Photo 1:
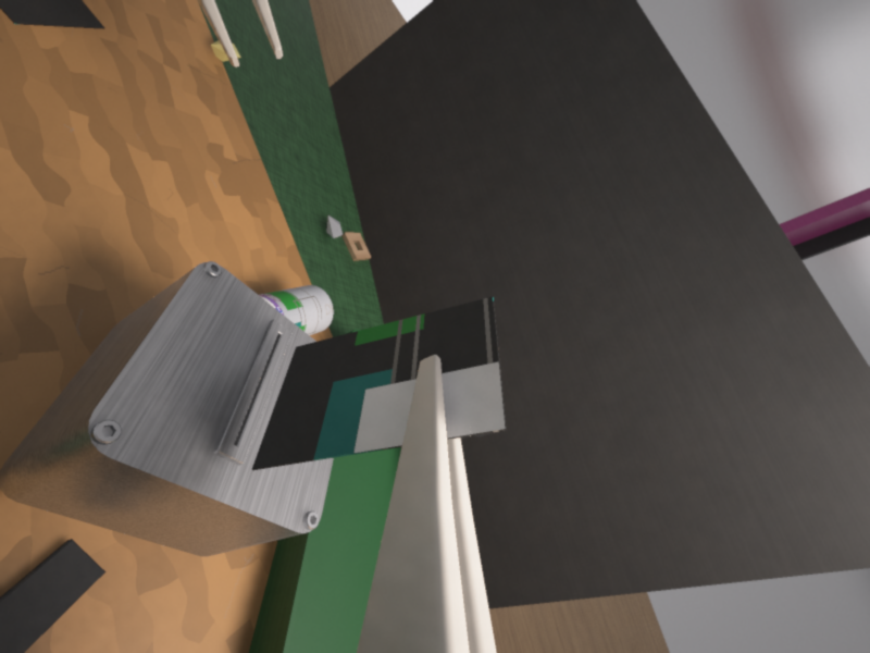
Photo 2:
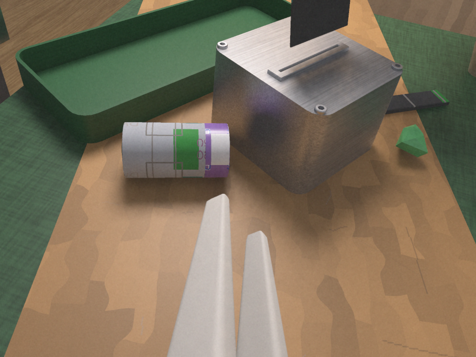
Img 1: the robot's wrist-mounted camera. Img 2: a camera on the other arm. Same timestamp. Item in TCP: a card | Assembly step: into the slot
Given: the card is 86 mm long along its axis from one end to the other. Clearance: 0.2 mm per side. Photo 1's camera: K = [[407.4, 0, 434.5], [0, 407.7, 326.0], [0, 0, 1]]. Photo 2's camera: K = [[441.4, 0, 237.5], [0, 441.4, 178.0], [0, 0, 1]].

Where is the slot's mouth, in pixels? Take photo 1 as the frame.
(261, 382)
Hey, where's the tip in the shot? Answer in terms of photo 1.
(276, 401)
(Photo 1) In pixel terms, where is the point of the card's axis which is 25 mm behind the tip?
(333, 389)
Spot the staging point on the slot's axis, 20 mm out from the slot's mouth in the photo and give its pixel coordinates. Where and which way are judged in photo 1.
(295, 365)
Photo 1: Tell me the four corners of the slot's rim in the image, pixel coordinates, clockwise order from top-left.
(278, 334), (280, 335), (238, 443), (235, 441)
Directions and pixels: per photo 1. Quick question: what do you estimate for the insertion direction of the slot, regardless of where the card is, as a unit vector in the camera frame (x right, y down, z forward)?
[-0.83, 0.38, 0.40]
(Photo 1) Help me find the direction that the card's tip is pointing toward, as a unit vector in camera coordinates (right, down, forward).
[-0.93, 0.23, 0.28]
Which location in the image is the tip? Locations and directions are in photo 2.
(320, 35)
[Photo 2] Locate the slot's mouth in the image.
(310, 57)
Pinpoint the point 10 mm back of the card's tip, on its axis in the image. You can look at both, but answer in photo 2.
(321, 18)
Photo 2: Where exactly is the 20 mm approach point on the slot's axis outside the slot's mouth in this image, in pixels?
(318, 25)
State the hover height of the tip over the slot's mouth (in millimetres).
9.4
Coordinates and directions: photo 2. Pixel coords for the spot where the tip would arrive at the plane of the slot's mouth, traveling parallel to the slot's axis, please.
(316, 49)
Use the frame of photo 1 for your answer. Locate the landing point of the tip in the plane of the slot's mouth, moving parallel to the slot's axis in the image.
(260, 408)
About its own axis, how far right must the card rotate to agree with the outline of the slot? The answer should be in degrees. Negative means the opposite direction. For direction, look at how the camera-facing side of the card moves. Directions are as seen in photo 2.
0
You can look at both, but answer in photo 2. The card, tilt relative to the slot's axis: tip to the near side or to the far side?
Near side
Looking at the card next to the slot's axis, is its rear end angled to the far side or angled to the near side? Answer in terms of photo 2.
Far side
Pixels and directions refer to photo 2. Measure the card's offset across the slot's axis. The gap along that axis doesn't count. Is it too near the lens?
No
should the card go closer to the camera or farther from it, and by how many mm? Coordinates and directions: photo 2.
closer to the camera, 10.5 mm
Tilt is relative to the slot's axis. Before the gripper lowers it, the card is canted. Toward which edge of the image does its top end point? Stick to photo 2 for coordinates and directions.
Left
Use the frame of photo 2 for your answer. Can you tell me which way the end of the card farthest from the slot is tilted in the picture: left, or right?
Left
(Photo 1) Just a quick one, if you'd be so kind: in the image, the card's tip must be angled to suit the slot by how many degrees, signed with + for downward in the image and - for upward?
+10°
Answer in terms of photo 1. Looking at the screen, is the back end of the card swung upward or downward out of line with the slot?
downward
